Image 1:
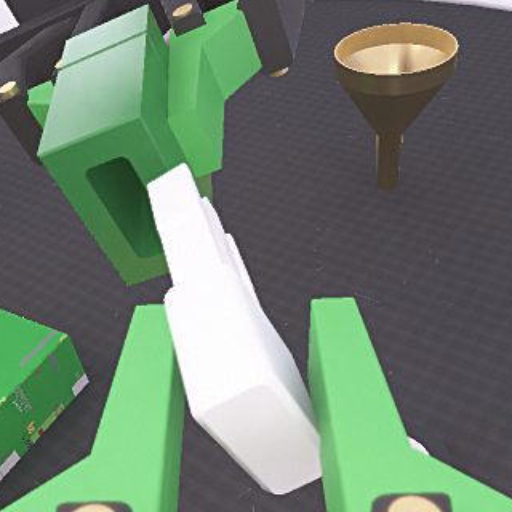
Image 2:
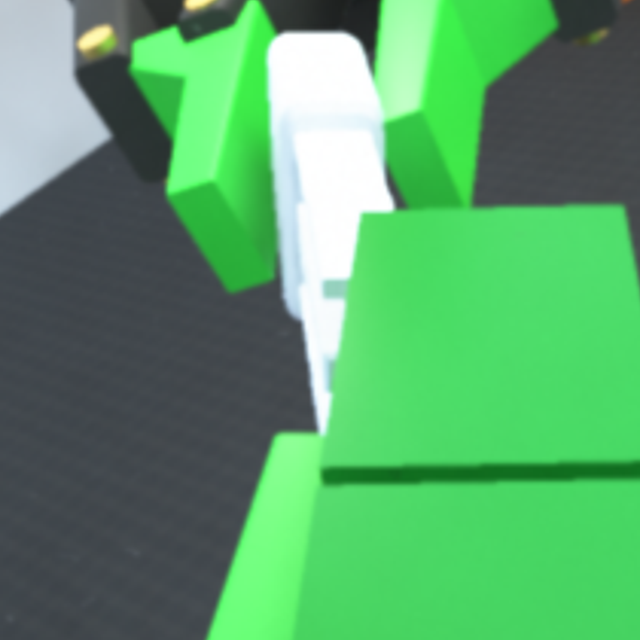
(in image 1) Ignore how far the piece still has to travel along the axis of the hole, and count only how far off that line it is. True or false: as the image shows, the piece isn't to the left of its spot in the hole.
True

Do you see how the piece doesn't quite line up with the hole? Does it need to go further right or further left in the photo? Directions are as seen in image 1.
It needs to go further left.

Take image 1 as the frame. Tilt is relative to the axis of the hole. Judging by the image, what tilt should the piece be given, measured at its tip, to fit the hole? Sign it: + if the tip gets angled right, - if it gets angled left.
10°

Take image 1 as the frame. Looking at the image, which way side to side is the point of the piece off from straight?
Left

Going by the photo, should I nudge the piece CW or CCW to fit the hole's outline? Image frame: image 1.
Nudge it 5° CW.

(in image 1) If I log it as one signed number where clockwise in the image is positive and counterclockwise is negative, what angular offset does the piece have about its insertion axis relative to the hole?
-5°

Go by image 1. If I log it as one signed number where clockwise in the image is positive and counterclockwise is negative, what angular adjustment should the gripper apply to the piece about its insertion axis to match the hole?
5°

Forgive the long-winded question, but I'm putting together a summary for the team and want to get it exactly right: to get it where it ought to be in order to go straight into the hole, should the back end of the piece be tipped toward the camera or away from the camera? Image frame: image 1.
Away

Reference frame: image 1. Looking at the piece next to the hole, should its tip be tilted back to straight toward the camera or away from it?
Its tip should be tilted back toward the camera.

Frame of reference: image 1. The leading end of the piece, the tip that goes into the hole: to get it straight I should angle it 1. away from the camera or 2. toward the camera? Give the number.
2

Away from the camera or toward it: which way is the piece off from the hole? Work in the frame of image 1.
toward

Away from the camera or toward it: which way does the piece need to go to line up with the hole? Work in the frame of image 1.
away

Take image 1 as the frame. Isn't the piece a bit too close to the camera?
Yes

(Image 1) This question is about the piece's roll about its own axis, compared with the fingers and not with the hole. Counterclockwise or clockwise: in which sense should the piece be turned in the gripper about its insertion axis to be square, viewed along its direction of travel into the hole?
Clockwise
